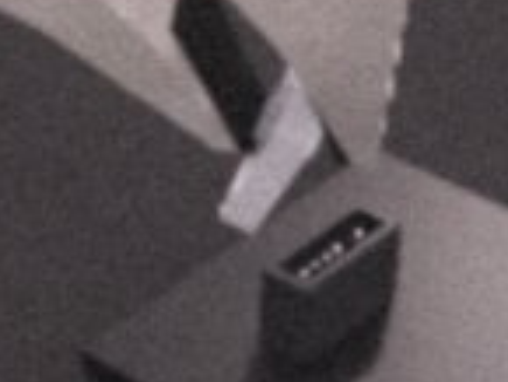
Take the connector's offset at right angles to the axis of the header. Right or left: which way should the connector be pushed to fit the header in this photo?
It should be pushed to the right.

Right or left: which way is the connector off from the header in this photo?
It's off to the left.

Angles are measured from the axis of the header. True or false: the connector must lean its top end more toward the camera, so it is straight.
False

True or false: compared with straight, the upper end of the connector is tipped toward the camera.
True

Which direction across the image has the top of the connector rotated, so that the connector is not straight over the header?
Right

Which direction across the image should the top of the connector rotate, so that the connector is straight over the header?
Left

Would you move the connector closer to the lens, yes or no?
No

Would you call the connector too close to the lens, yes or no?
Yes

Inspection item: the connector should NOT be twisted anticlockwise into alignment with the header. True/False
True
